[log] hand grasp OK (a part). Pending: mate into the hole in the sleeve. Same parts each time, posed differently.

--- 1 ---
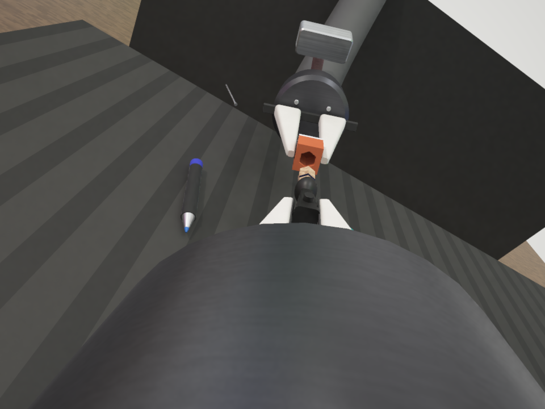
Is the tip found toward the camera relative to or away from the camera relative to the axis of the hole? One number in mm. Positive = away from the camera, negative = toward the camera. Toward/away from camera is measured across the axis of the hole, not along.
-0.1
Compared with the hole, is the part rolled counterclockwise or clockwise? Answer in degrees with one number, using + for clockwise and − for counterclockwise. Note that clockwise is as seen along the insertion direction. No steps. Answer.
0
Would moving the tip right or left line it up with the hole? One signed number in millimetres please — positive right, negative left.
+0.1
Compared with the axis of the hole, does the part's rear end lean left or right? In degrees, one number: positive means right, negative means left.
0
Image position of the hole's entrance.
(307,159)
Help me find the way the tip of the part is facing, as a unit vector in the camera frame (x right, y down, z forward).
[0.11, -0.49, 0.87]
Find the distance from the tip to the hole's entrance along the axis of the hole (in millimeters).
25.1 mm

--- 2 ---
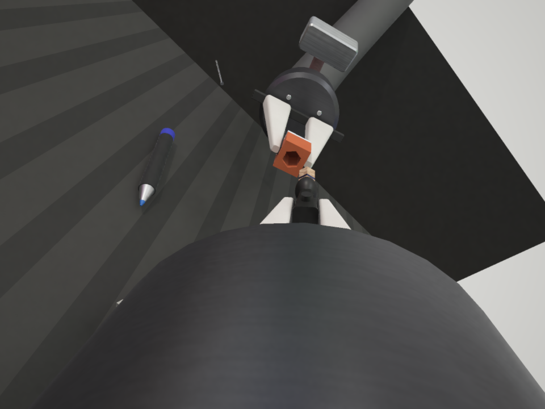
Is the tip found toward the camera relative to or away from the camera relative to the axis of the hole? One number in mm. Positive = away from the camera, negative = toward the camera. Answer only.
+5.9
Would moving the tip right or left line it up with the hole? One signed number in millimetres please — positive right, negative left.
-11.1
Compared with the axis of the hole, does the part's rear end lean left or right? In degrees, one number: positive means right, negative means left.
0
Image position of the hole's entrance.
(291,159)
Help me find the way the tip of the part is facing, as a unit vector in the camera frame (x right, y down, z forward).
[0.11, -0.48, 0.87]
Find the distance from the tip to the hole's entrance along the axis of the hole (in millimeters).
9.3 mm

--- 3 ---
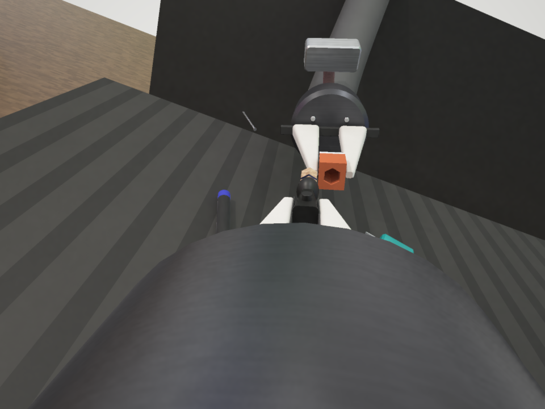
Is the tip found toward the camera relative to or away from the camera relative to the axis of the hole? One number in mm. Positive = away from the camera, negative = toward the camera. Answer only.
-8.2
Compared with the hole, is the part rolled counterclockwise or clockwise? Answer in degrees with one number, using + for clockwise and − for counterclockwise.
0
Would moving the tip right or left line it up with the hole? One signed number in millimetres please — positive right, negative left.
+15.3
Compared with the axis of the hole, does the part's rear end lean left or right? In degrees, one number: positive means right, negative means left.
0
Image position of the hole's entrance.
(331,176)
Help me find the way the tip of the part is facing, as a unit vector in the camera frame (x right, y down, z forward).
[0.13, -0.47, 0.87]
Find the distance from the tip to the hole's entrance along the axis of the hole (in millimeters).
16.5 mm

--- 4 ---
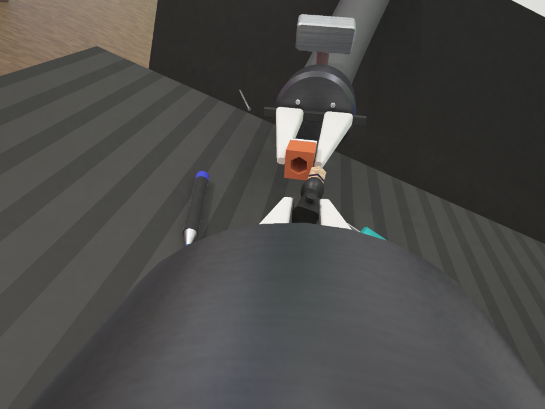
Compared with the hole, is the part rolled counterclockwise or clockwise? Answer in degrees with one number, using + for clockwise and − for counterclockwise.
+12
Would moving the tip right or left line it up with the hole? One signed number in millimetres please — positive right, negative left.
-13.3
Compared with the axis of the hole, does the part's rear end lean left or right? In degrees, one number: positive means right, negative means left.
-3
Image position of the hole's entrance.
(298,165)
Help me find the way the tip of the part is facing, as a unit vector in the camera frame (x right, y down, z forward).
[0.24, -0.49, 0.84]
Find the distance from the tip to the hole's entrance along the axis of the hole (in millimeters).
5.0 mm
